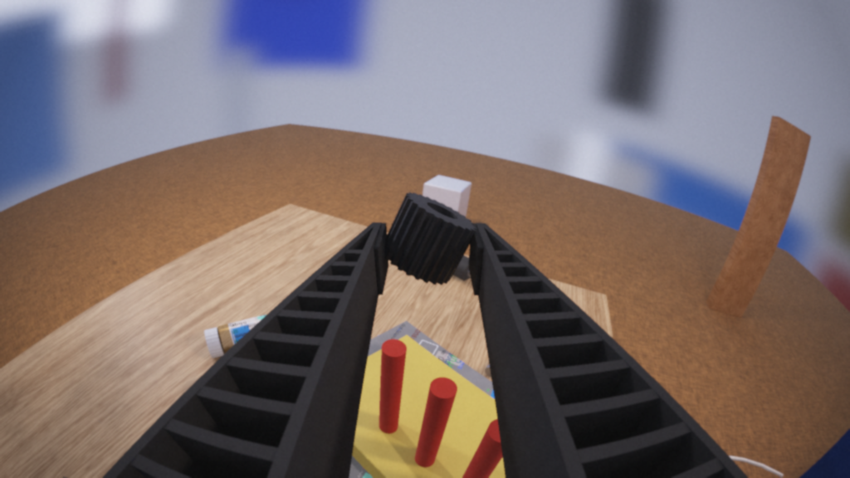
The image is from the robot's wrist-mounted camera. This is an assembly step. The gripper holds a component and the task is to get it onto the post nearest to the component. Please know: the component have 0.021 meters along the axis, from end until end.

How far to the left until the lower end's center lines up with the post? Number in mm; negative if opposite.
5

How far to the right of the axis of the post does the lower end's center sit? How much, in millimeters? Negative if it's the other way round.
5

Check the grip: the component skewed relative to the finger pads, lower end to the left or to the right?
left

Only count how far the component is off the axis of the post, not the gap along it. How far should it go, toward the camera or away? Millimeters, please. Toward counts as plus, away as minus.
-3 mm

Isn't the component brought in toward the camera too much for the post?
Yes

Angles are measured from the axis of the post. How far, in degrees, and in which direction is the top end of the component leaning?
19.0° to the right

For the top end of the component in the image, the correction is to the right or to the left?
left

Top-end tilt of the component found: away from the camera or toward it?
The top end is tilted 8.0° away from the camera.

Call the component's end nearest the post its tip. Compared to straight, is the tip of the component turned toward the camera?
Yes

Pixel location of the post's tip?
(394, 347)

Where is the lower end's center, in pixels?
(416, 262)

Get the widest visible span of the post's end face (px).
25 px

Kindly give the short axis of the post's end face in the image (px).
18 px

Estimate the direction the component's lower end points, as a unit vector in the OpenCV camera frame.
[-0.43, 0.86, 0.27]

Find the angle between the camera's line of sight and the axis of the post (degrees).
44.6°

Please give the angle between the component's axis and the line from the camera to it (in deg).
69.2°

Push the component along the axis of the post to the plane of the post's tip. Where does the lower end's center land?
(405, 353)
